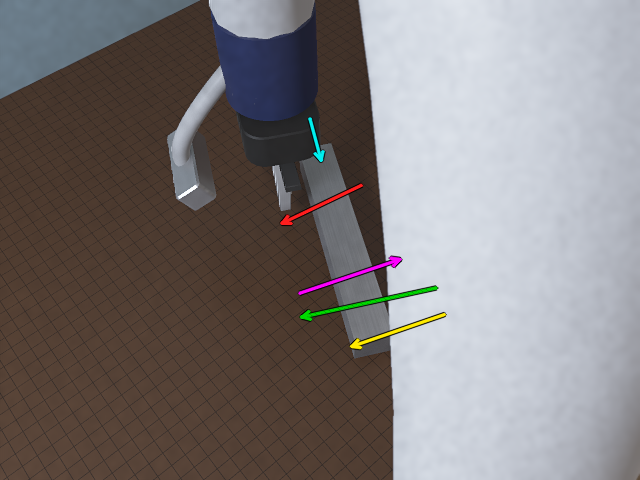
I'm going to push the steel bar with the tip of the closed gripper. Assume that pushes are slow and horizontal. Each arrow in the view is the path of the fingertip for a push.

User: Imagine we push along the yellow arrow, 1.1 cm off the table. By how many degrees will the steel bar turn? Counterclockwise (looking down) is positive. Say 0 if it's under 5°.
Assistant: -16
